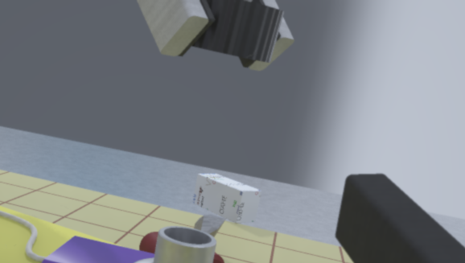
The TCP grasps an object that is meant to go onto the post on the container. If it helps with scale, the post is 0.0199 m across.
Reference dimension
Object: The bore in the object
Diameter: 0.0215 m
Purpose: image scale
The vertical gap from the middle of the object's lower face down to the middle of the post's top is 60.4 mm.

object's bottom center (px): [225, 53]
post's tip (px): [187, 235]
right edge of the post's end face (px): [216, 241]
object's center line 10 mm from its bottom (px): [234, 19]
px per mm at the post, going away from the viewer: 0.9
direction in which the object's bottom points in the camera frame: [-0.20, 0.93, 0.30]
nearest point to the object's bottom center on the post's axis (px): [220, 52]

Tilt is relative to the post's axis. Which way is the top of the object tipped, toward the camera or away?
toward

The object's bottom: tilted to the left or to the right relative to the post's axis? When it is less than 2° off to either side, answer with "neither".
left

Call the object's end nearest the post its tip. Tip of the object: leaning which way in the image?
Left
